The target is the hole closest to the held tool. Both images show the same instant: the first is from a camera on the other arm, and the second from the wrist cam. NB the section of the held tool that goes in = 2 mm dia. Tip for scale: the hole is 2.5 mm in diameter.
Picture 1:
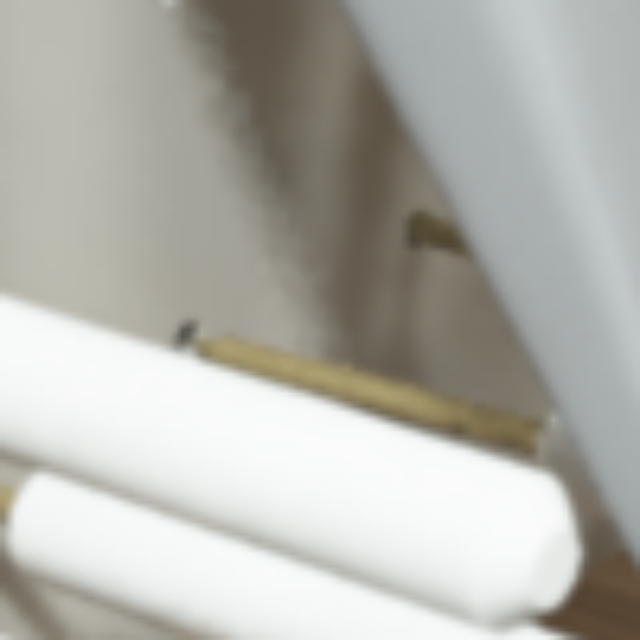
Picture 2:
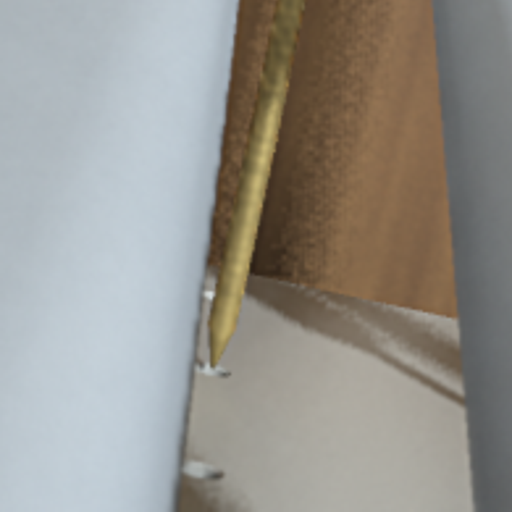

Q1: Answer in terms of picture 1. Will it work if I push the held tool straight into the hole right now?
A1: Yes. It's lined up and straight, so push it straight in.
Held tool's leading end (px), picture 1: x=190, y=342
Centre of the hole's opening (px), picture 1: x=189, y=342
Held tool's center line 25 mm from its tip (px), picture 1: x=517, y=432
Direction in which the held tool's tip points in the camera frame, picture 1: [-0.81, -0.27, 0.52]
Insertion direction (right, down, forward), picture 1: [-0.81, -0.30, 0.50]
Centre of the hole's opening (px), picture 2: x=211, y=369
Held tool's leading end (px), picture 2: x=212, y=368
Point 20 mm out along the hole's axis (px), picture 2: x=272, y=88
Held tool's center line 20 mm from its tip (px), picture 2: x=272, y=88
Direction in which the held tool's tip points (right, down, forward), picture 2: [-0.21, 0.98, -0.02]
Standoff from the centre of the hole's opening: 0.2 mm
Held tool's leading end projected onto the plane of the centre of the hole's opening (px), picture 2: x=212, y=370
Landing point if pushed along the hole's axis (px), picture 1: x=188, y=341
